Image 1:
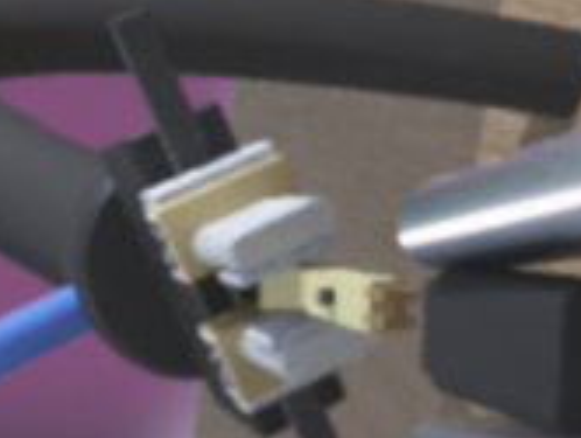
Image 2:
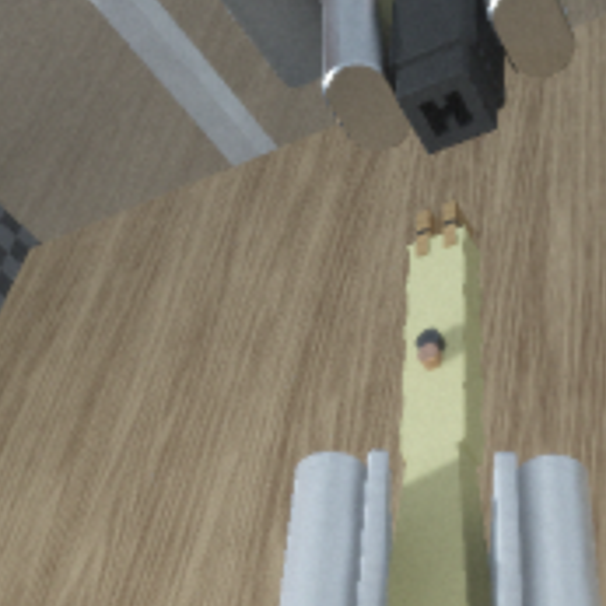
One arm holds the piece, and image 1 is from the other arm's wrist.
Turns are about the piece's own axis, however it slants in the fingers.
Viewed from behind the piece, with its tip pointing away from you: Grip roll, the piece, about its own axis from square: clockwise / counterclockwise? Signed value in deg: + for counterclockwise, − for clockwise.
26
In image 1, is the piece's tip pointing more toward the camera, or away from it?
toward
